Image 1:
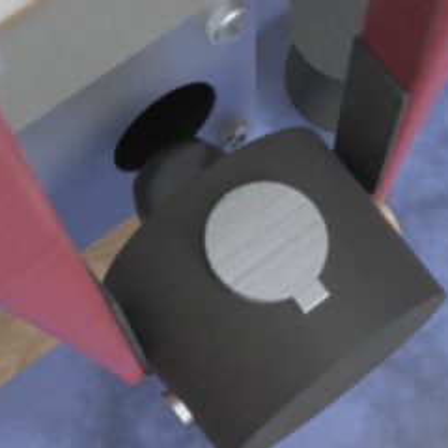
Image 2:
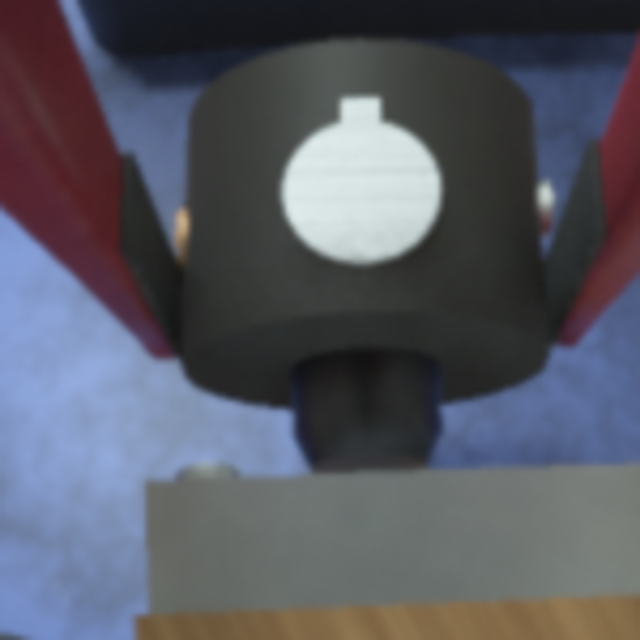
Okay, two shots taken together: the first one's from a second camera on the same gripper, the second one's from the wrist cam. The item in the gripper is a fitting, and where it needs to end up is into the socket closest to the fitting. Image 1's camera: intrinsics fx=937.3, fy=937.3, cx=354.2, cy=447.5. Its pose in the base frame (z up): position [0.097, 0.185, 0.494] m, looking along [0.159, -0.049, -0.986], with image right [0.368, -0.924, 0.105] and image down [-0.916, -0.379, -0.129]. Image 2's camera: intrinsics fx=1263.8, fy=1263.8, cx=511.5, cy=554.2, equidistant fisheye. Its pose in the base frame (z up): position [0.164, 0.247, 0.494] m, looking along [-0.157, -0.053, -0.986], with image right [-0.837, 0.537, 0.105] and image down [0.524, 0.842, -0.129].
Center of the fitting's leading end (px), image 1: (167, 167)
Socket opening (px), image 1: (165, 128)
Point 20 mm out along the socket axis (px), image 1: (243, 226)
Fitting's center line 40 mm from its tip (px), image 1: (324, 364)
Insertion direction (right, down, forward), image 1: [-0.62, -0.78, 0.04]
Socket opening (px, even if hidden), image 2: (338, 514)
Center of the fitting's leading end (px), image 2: (368, 467)
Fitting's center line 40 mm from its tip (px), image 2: (361, 152)
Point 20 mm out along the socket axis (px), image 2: (334, 346)
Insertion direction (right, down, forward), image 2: [0.05, 0.99, -0.12]
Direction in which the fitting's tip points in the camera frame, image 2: [0.05, 0.99, -0.12]
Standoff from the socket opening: 5.3 mm
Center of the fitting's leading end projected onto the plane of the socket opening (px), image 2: (370, 512)
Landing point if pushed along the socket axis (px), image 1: (147, 141)
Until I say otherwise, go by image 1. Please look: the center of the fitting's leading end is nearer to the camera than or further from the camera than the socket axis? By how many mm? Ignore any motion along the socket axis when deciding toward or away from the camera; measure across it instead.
Nearer, 0.7 mm
